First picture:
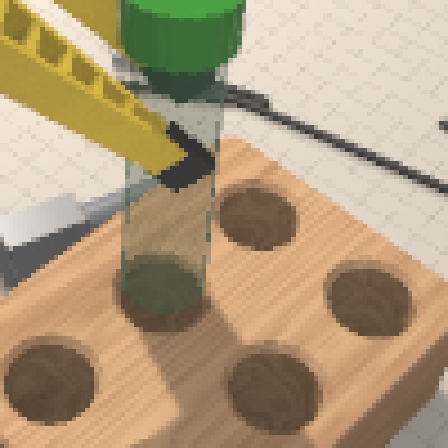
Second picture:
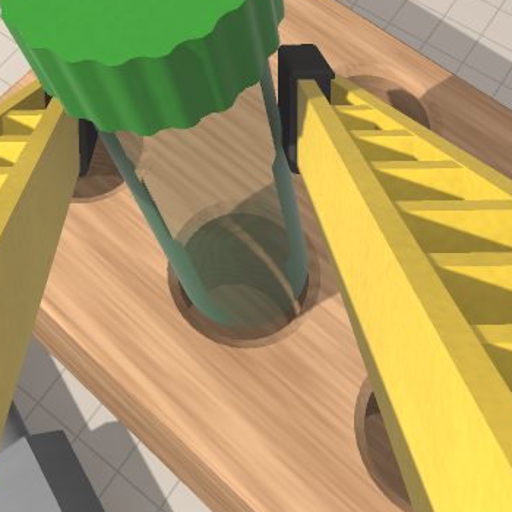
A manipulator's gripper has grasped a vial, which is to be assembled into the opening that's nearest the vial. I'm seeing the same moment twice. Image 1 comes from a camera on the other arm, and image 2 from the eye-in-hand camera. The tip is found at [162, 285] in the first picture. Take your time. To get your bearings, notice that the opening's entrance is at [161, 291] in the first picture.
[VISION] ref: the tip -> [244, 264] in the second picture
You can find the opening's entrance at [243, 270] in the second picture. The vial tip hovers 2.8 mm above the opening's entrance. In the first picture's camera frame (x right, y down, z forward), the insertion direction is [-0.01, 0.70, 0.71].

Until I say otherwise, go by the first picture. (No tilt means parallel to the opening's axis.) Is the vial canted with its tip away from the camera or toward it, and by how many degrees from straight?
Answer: Tip toward the camera, 10°
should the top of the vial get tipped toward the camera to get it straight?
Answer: yes
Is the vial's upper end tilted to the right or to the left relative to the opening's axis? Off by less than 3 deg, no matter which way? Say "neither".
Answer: neither
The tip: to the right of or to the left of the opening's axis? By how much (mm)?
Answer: Right, 0.1 mm
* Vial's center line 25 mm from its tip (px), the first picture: [167, 216]
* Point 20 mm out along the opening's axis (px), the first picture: [165, 246]
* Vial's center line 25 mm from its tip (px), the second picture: [224, 210]
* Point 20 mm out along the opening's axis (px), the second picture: [248, 227]
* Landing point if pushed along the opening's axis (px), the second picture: [243, 269]
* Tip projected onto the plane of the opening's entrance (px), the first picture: [162, 291]
